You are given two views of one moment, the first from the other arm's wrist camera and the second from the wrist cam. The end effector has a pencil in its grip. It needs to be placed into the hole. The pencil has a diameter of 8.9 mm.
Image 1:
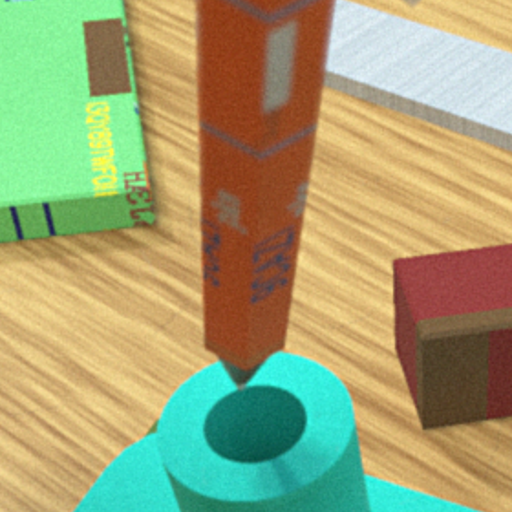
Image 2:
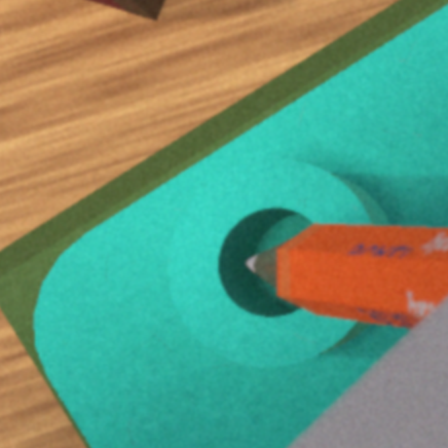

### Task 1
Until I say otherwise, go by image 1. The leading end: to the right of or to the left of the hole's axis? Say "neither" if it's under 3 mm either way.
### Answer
neither
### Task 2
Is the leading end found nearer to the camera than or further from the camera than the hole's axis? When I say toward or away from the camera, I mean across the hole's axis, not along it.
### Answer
further
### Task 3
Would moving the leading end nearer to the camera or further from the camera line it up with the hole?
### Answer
nearer
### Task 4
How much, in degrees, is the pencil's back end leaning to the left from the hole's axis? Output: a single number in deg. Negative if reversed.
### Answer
-6
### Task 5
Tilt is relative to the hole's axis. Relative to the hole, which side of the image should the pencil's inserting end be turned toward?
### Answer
Right
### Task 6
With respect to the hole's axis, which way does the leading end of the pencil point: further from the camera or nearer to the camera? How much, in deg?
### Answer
further, 28°
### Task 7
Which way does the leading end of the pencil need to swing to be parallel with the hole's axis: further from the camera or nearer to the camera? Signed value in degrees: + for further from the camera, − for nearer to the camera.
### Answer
-28
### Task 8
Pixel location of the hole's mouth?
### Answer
(255, 423)
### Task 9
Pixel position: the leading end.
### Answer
(240, 386)
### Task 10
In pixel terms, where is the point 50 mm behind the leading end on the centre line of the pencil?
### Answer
(252, 172)
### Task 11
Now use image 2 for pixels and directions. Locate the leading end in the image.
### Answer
(250, 263)
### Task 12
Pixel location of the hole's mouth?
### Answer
(273, 262)
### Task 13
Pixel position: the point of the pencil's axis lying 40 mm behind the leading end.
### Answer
(408, 277)
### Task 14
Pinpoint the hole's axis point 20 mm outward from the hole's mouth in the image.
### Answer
(243, 262)
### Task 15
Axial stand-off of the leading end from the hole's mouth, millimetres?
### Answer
4.5 mm
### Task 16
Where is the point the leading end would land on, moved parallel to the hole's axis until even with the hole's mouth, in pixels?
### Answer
(257, 263)
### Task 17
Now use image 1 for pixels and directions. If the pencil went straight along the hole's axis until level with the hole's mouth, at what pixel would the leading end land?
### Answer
(247, 414)
